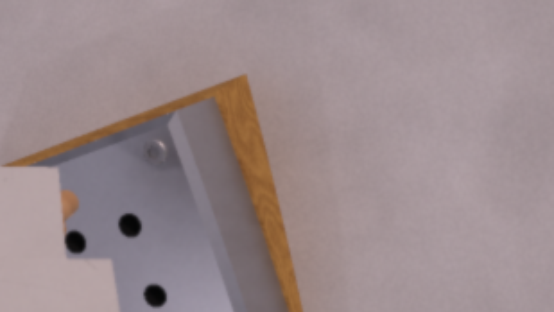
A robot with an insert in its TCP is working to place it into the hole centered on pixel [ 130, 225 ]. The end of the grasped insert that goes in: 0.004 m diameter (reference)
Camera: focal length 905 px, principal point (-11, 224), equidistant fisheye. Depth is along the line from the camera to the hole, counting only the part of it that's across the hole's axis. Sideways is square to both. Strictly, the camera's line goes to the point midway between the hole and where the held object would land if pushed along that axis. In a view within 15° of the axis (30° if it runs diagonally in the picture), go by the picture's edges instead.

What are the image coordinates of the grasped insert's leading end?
(68, 201)
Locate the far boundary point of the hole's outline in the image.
(120, 230)
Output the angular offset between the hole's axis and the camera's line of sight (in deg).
27.7°
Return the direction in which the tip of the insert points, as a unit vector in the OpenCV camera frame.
[0.54, -0.43, 0.72]
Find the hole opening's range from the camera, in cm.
16.5 cm
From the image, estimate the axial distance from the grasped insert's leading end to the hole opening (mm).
21.7 mm
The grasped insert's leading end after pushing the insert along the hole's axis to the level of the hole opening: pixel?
(123, 174)
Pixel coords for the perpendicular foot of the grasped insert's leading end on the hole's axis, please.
(76, 258)
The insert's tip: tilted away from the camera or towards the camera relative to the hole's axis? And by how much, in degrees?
Unclear from this view: probably between 24.0° towards and 17.0° away. I'd look again from closer, or from another side.
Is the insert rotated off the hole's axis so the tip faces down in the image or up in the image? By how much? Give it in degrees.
Hard to tell from this view: somewhere between 45.0° up and 4.0° up. I'd look again from closer, or from another side.
